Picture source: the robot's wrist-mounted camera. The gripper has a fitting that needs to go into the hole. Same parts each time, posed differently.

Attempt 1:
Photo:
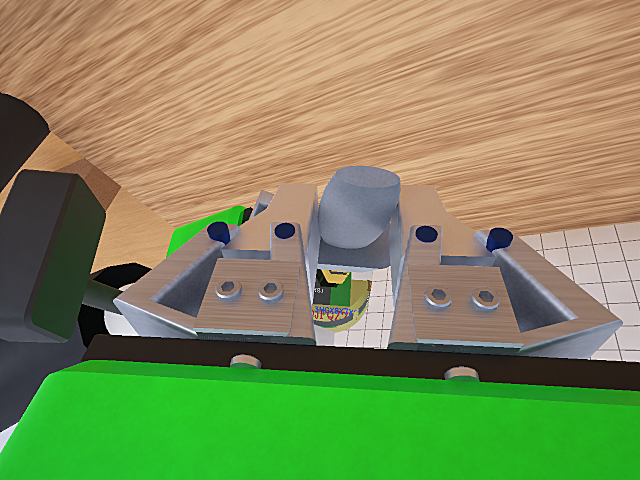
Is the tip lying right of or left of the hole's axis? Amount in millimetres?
Right, 2.3 mm

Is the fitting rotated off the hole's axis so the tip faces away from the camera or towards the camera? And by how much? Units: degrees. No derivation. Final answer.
Away, 1.8 degrees

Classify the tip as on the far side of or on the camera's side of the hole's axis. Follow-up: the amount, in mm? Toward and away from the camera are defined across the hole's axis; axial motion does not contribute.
Camera's side, 3.5 mm
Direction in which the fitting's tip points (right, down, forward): [-0.07, 0.41, 0.91]

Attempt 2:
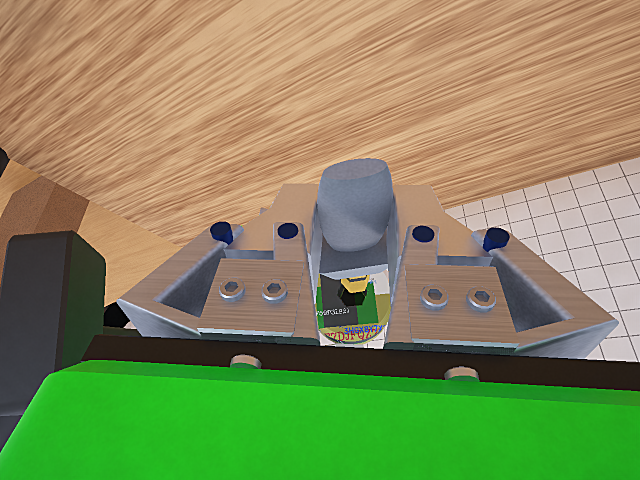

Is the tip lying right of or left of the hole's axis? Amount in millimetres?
Right, 1.2 mm

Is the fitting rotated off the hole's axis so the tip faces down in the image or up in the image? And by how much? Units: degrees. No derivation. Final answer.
Down, 8.9 degrees

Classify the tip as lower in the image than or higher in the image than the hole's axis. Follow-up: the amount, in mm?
Higher, 1.4 mm
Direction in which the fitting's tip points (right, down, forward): [0.08, 0.49, 0.87]

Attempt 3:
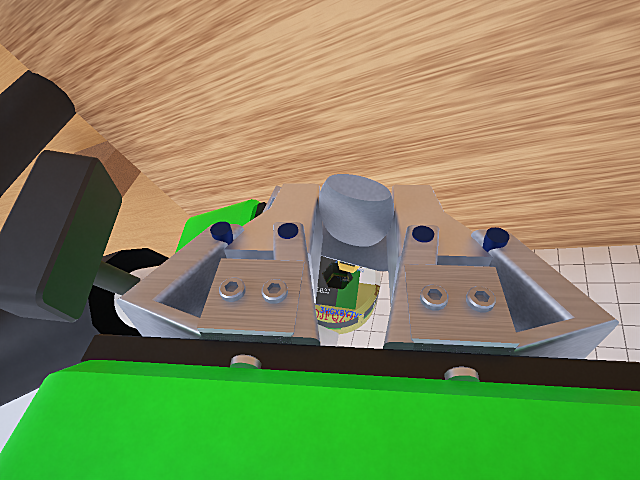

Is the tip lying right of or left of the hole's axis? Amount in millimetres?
Right, 4.8 mm

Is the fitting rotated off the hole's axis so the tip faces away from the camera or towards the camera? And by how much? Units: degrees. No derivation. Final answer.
Away, 7.3 degrees

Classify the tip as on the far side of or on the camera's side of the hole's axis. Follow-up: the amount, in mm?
Far side, 2.3 mm
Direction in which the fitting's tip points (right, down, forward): [0.05, 0.30, 0.95]

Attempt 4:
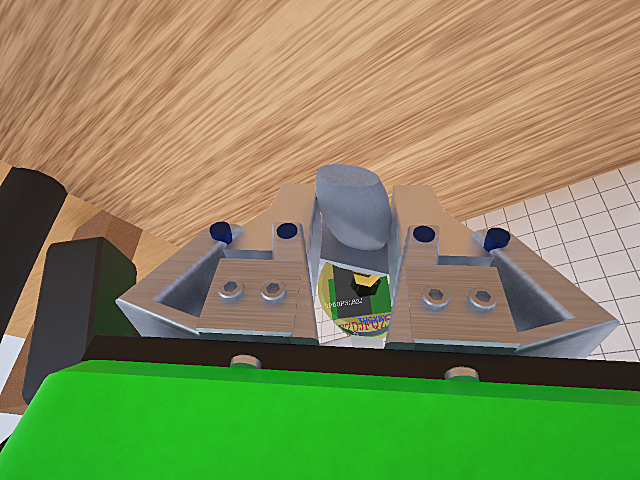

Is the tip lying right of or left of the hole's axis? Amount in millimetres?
Right, 1.4 mm

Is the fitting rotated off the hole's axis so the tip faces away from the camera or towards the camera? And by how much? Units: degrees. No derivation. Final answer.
Towards, 1.4 degrees
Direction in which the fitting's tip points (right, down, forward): [0.18, 0.42, 0.89]
